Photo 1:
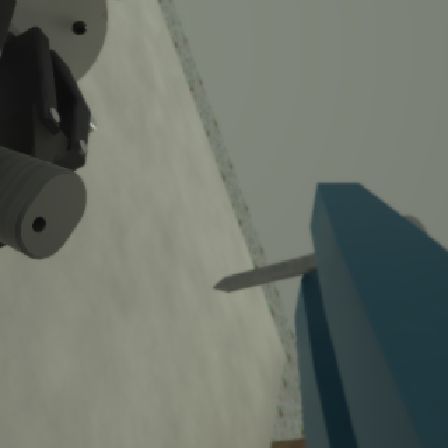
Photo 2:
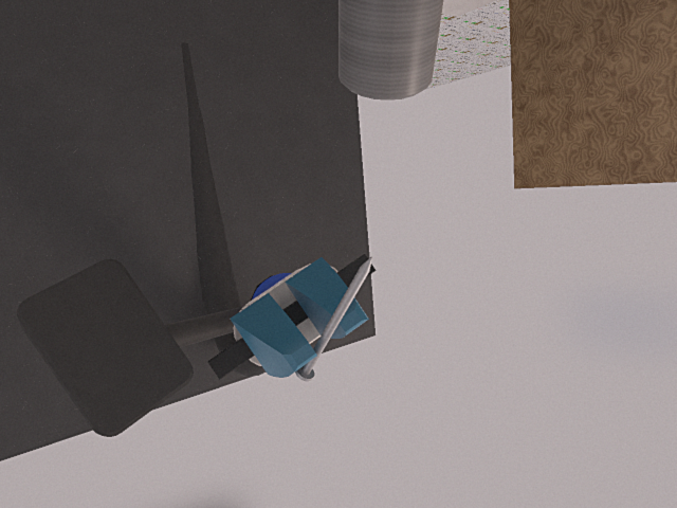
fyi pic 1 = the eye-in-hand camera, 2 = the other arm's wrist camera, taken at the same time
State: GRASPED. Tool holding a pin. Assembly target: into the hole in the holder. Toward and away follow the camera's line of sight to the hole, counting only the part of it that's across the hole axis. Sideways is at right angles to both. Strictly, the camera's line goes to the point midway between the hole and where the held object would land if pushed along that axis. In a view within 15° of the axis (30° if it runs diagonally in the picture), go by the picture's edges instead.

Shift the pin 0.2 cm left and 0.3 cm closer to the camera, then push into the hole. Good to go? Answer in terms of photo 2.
No. That move goes the wrong way. Tilt the pin's rear end 23.9° right and 18.7° farther from the camera, pivoting on its tip. Shift the pin 0.2 cm left and 0.3 cm farther from the camera. Then slide it straight in.
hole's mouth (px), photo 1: (39, 225)
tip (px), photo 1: (213, 287)
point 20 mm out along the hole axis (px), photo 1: (100, 253)
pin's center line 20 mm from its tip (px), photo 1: (298, 266)
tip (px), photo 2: (371, 257)
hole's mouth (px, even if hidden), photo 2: (371, 63)
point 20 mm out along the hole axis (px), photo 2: (366, 161)
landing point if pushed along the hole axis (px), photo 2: (385, 71)
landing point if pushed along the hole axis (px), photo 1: (54, 217)
